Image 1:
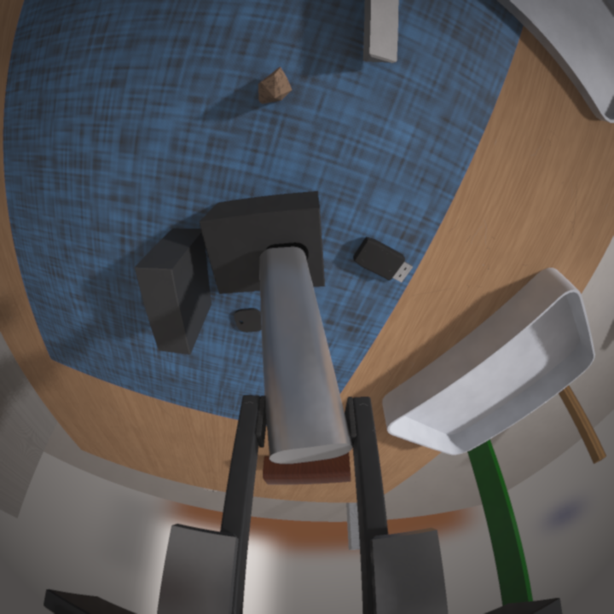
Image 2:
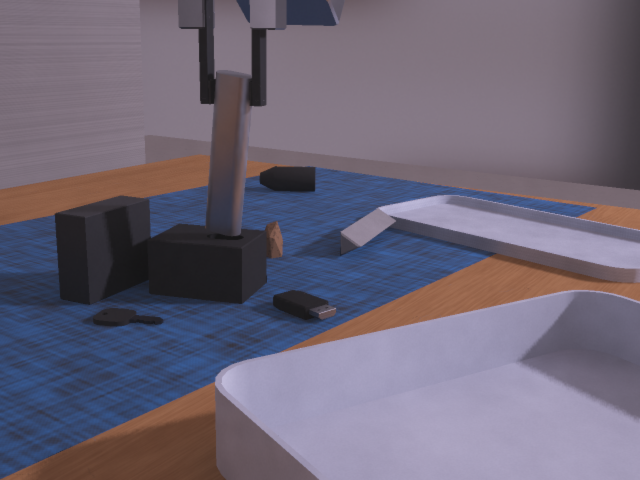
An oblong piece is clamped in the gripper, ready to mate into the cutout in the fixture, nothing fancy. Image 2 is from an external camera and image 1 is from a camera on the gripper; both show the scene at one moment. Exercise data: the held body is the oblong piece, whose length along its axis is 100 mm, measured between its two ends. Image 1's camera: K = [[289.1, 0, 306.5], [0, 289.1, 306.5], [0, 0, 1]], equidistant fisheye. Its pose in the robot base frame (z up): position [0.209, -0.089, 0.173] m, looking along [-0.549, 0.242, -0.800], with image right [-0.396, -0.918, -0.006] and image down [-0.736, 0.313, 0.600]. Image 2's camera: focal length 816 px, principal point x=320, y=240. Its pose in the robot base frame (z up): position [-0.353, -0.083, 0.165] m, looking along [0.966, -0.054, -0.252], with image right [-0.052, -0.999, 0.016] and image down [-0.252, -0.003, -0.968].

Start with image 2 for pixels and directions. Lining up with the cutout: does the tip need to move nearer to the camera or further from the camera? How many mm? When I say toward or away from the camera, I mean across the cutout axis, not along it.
0.6 mm nearer
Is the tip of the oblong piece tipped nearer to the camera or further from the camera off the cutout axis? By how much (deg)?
9° further
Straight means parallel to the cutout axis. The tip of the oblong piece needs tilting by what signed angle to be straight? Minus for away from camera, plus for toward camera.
+9°
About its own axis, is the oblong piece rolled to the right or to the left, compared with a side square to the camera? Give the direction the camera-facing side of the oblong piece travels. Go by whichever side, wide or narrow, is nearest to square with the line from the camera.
Left
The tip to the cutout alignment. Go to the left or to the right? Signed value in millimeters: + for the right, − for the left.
1.5
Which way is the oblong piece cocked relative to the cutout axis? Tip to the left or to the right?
Left
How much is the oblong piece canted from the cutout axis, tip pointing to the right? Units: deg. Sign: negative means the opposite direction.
-5
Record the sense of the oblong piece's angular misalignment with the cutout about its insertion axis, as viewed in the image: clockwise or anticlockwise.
clockwise
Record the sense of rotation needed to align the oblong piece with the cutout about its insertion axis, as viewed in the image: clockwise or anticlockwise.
anticlockwise
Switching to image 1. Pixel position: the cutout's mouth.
x=286, y=254
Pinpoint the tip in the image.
x=282, y=258
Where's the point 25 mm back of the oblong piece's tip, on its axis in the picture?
x=286, y=288
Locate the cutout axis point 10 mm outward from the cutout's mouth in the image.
x=284, y=263
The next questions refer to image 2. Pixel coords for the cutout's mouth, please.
x=225, y=236
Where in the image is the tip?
x=222, y=230
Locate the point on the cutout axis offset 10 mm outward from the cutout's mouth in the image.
x=225, y=221
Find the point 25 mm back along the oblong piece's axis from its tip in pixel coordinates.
x=225, y=193
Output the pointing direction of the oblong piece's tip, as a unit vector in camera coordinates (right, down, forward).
[-0.12, 0.92, 0.38]
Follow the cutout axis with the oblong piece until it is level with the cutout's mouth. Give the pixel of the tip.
x=222, y=236
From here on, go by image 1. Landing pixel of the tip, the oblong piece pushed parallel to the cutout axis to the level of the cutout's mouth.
x=283, y=255
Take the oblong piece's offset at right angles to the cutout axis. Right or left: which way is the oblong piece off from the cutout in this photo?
It's off to the left.
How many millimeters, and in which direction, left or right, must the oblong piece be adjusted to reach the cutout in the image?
1.5 mm, right
